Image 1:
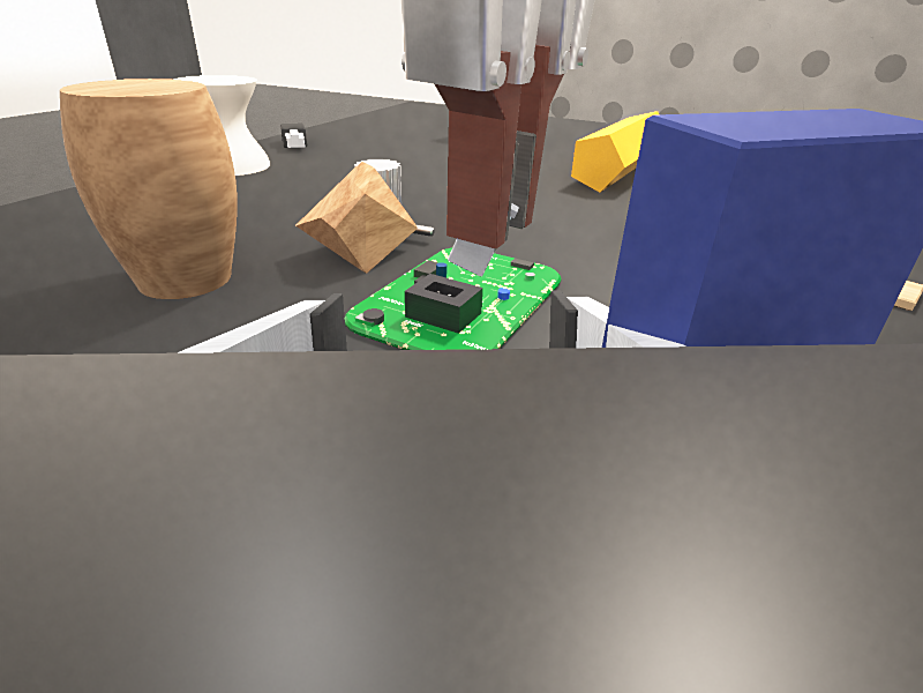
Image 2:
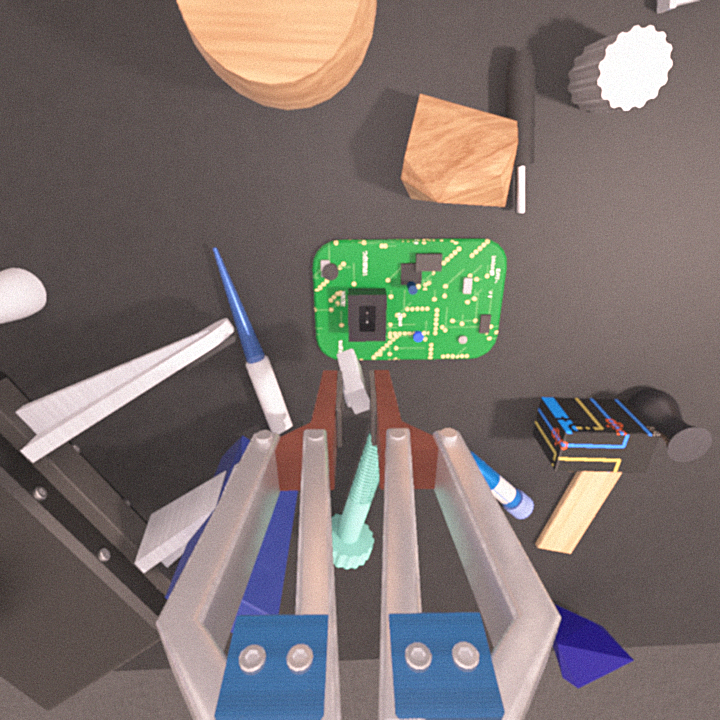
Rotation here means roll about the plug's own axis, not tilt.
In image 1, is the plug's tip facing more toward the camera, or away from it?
Away
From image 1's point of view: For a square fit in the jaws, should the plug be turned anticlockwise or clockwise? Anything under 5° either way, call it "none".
Clockwise
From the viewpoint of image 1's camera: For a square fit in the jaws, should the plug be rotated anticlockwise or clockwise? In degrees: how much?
Clockwise, 16°
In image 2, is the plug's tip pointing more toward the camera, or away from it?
Away
